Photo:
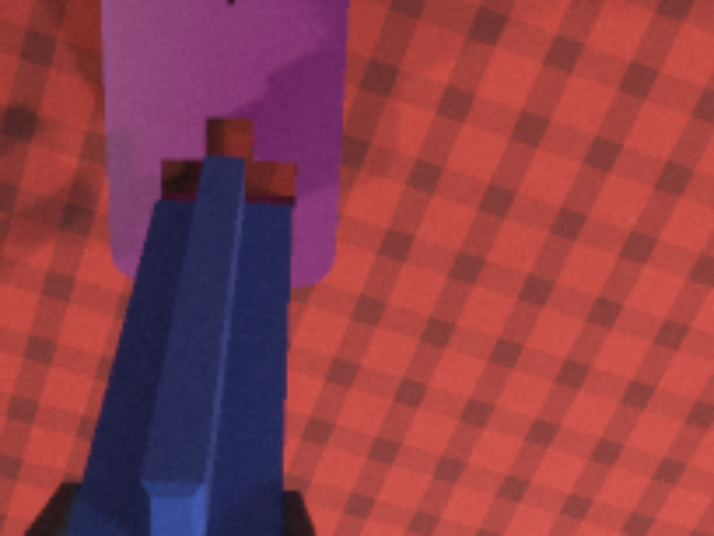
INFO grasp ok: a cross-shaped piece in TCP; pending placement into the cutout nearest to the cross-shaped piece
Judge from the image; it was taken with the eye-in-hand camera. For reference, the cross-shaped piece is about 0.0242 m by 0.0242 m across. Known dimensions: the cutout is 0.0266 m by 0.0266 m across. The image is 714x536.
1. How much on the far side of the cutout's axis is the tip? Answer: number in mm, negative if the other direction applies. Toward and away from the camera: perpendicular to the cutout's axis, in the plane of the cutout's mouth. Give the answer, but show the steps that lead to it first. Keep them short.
Tip at (224,217), cutout at (228,183)
Gap along the axis ≈ 24.5 mm
Pushed straight in, it lands at (229,169)
Its miss has a component of 13.6 px towards the camera
Scale that way ≈ 4.83 px/mm
Offset = 13.6 / 4.83 = 2.8 mm
So: -2.8
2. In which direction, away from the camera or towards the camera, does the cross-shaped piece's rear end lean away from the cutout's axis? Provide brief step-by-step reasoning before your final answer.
Tip at (224,217)
50 mm back along its center line: (203,363)
If it were straight, that would be at (211,350)
The difference has a component of 13.6 px away from the camera
At about 6.09 px/mm, that's 13.6 / 6.09 = 2.2 mm
Its rear end leans asin(2.2 / 50) = 3° that way, so its tip points towards the camera
So: away
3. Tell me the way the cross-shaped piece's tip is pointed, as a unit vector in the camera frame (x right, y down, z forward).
[0.02, -0.51, 0.86]
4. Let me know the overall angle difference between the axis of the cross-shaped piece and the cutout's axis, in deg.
3
